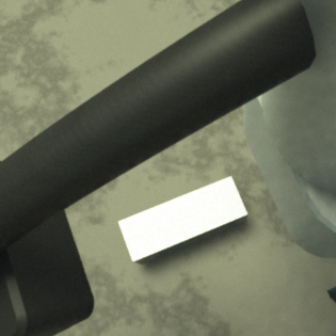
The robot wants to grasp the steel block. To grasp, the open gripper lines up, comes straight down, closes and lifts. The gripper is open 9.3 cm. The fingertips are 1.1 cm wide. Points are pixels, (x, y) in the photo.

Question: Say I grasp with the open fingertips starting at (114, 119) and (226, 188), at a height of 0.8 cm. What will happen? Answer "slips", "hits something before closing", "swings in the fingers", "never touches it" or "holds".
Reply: hits something before closing
